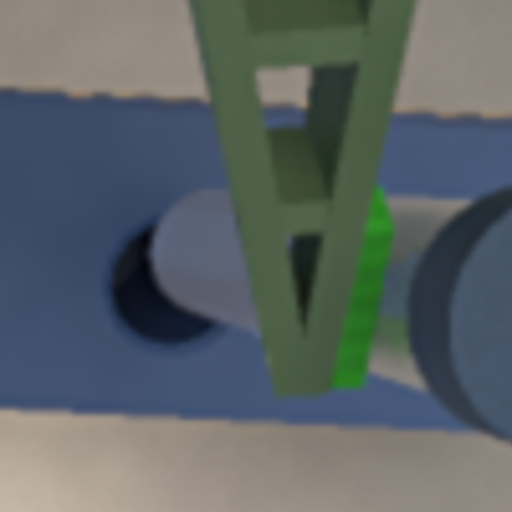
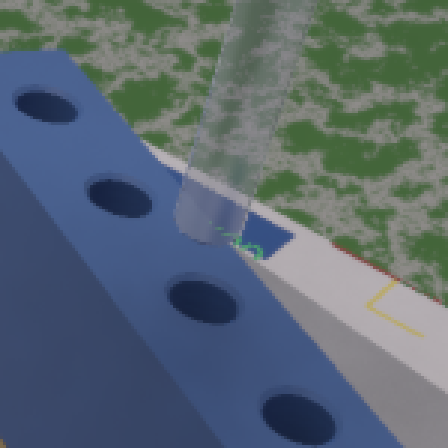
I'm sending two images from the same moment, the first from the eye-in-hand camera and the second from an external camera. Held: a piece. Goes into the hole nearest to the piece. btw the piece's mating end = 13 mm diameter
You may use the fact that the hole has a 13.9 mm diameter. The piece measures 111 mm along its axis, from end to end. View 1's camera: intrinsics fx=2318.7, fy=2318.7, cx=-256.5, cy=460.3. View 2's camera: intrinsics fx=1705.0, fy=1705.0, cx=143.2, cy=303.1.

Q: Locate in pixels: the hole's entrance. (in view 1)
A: (174, 285)
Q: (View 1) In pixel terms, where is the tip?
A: (213, 251)
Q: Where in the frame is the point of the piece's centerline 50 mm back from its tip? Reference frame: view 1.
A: (329, 273)
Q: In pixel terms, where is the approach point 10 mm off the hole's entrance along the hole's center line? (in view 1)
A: (195, 295)
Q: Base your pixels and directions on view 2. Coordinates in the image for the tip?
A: (207, 225)
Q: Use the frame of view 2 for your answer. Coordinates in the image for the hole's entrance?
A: (205, 297)
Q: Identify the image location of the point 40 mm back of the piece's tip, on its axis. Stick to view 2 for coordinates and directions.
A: (262, 46)
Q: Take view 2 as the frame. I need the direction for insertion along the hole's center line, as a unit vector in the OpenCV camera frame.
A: [-0.24, 0.78, 0.58]
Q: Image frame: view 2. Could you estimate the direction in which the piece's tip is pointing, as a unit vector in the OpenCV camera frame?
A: [-0.21, 0.73, 0.65]
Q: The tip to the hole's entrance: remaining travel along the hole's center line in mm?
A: 18.4 mm
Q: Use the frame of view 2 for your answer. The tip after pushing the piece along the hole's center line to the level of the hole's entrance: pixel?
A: (182, 303)
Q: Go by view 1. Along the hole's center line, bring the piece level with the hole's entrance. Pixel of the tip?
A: (173, 234)
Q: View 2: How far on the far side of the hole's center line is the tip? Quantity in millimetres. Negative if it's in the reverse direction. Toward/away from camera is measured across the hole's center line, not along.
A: -4.1
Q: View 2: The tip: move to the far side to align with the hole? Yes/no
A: yes
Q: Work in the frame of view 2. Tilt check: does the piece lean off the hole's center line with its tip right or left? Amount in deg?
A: right, 1°
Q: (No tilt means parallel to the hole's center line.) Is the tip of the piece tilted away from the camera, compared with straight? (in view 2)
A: Yes
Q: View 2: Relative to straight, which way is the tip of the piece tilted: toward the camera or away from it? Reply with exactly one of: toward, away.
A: away
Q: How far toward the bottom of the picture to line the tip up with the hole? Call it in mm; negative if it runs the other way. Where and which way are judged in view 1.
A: 5.6
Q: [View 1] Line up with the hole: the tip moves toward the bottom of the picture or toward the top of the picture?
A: down
